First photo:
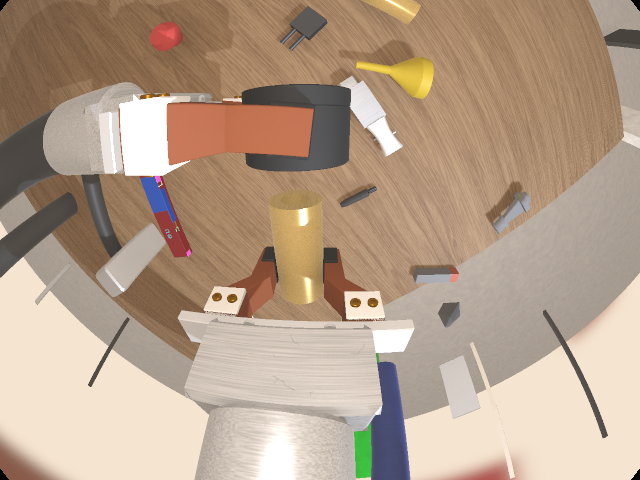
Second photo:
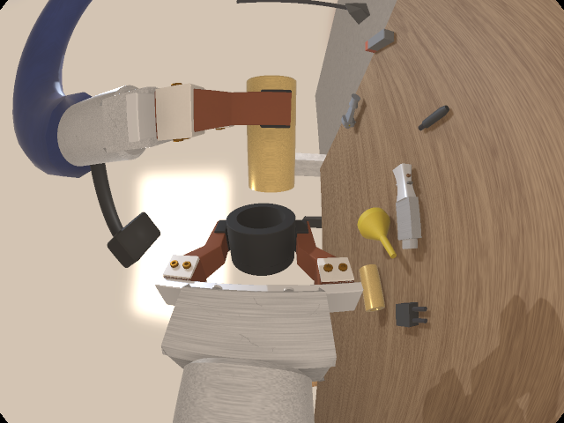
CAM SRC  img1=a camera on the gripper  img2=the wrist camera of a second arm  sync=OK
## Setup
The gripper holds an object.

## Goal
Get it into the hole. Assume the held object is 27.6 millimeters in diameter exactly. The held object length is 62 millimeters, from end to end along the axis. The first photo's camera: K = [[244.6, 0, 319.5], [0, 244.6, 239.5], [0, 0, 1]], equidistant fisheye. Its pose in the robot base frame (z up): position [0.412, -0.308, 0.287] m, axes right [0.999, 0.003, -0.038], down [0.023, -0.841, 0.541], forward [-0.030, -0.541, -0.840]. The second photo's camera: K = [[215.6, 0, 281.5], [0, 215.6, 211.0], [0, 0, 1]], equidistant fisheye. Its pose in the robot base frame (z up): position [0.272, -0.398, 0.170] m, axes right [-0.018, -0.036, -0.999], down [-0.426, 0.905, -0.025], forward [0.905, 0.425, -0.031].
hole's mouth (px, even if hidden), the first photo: (297, 159)
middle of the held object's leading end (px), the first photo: (295, 198)
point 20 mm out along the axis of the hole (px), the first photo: (298, 200)
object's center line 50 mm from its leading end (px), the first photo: (300, 275)
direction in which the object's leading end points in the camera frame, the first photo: [-0.02, -0.86, -0.52]
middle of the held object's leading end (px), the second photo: (271, 185)
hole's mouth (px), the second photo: (260, 216)
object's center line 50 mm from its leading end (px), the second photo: (271, 100)
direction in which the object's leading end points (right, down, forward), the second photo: [-0.01, 0.91, 0.41]
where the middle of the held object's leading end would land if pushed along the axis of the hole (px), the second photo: (272, 218)
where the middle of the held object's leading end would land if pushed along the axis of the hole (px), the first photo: (293, 155)
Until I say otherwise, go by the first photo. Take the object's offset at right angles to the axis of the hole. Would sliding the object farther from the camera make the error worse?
Yes
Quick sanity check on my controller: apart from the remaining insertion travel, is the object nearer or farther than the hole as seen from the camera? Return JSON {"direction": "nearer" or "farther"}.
{"direction": "farther"}
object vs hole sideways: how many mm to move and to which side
1.8 mm, right
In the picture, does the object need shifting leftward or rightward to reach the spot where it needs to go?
It needs shifting rightward.
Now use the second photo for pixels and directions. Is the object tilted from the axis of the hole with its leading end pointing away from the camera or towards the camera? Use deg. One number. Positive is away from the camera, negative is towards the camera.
-1
